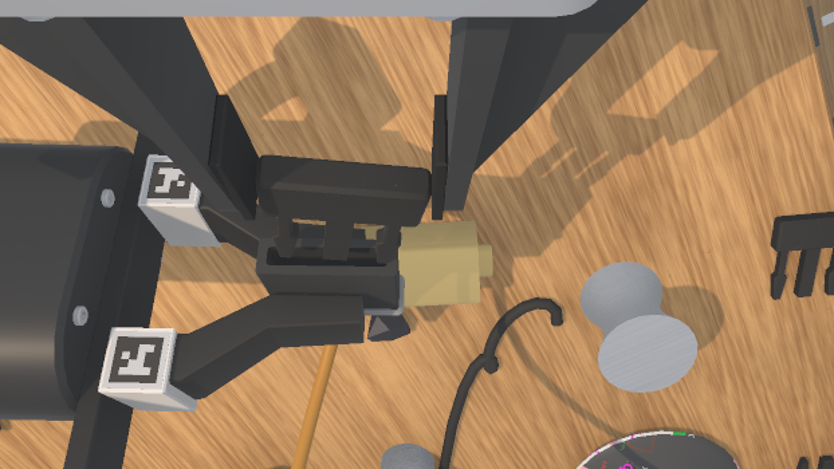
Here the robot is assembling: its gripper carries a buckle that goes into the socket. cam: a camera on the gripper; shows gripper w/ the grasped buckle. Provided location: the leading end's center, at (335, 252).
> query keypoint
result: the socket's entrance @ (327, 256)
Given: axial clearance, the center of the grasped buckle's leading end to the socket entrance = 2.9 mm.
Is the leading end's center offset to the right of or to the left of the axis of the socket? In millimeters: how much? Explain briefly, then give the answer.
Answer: Leading end at (335, 252), socket at (327, 256)
Gap along the axis ≈ 2.9 mm
Pushed straight in, it lands at (336, 256)
Its miss has a component of 8.9 px to the right
Scale that way ≈ 3.81 px/mm
Offset = 8.9 / 3.81 = 2.3 mm
Final answer: right, 2.3 mm
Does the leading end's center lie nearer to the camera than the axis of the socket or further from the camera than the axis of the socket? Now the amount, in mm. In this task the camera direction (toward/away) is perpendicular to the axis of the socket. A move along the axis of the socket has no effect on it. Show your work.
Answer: Leading end at (335, 252), socket at (327, 256)
Gap along the axis ≈ 2.9 mm
Pushed straight in, it lands at (336, 256)
Its miss has a component of 2.9 px nearer to the camera
Scale that way ≈ 3.46 px/mm
Offset = 2.9 / 3.46 = 0.8 mm
Final answer: nearer, 0.8 mm
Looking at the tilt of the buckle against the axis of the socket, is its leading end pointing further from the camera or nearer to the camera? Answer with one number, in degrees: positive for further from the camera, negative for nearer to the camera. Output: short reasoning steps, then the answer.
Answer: Leading end at (335, 252)
30 mm back along its center line: (342, 202)
If it were straight, that would be at (319, 198)
The difference has a component of 9.9 px nearer to the camera
At about 4.06 px/mm, that's 9.9 / 4.06 = 2.4 mm
Its rear end leans asin(2.4 / 30) = 5° that way, so its leading end points further from the camera
Final answer: 5
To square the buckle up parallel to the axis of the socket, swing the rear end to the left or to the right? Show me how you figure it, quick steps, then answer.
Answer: Leading end at (335, 252)
30 mm back along its center line: (342, 202)
If it were straight, that would be at (319, 198)
The difference has a component of 20.6 px to the right
At about 4.62 px/mm, that's 20.6 / 4.62 = 4.5 mm
Its rear end leans asin(4.5 / 30) = 9° that way, so its leading end points to the left
Final answer: left
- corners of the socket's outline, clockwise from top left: (267, 246), (387, 248), (387, 266), (265, 265)
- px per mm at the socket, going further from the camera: 3.5
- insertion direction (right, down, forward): [0.00, 0.40, 0.92]
